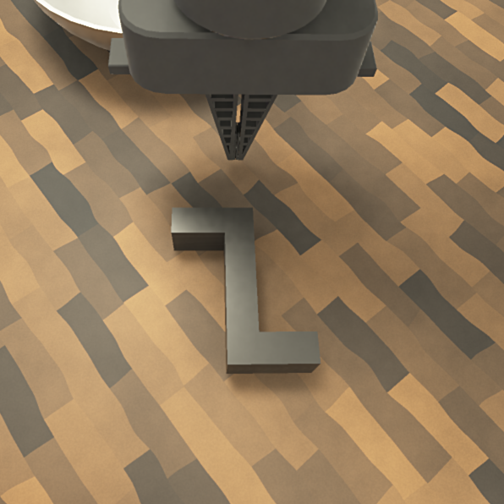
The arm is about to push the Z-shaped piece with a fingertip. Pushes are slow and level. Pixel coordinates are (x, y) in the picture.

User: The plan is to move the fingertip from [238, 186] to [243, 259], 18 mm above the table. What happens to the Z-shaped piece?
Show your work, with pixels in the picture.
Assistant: In the picture, it goes mostly down.
The center of mass is at [239, 287]. Projected to the push's height, it's at [240, 283].
The push's line passes through the center of mass.
Pushing down, through the center of mass, slides it with almost no turn.
Answer: It slides along with almost no turn.
